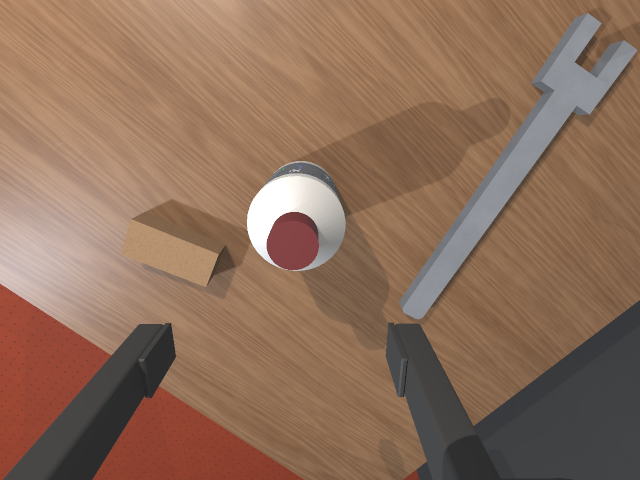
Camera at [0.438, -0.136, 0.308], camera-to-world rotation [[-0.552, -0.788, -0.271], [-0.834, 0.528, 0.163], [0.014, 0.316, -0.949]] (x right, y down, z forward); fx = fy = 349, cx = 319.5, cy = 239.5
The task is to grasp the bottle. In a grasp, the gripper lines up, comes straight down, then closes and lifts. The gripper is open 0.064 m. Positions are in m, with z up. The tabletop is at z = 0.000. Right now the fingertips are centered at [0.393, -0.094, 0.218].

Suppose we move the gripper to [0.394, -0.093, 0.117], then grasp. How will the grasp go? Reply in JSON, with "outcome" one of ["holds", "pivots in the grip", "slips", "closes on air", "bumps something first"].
{"outcome": "holds"}

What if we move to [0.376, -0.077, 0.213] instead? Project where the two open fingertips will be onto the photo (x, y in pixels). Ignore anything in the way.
[176, 390] and [367, 389]

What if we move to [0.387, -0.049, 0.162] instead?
[155, 325] and [290, 324]

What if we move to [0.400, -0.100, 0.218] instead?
[174, 312] and [393, 312]

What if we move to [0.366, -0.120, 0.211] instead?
[298, 345] and [492, 344]

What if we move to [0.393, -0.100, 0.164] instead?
[232, 260] and [376, 260]

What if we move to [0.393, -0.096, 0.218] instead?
[181, 335] and [395, 334]

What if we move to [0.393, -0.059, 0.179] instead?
[146, 325] and [298, 325]
